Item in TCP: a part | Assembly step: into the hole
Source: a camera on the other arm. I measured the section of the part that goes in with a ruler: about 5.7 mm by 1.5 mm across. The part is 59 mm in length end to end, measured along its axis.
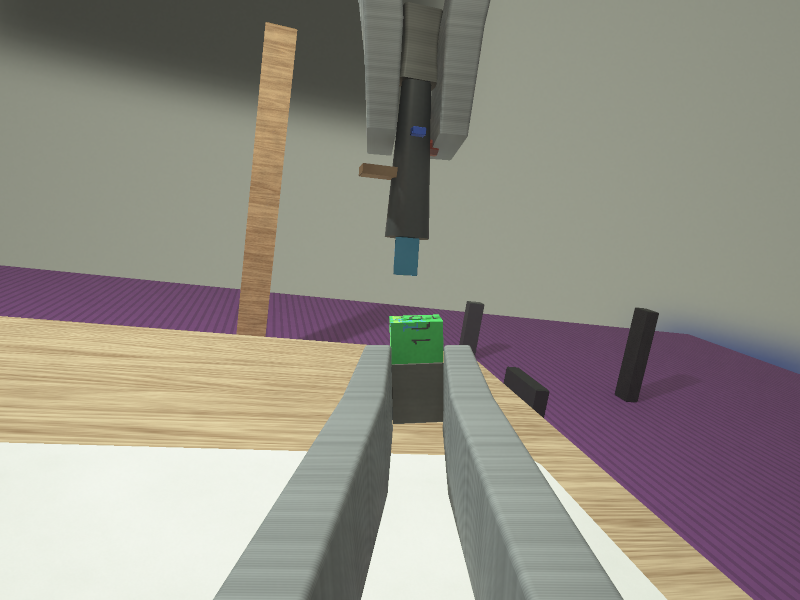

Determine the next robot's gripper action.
Swing the part's rear end 5° left and 8° closer to the camera, pivoting on its tip. Turn it 12° clockwise, as seen from its rear end. Shift the part 2.4 mm right and 1.6 mm closer to the camera. Then push it straight in.
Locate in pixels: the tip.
[404, 275]
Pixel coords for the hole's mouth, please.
[415, 318]
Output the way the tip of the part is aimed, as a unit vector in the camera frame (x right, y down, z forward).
[-0.06, 1.00, 0.04]
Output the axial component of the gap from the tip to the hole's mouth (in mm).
9.9
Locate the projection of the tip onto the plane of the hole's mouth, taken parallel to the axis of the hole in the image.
[405, 317]
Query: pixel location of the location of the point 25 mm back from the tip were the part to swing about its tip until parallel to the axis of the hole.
[402, 163]
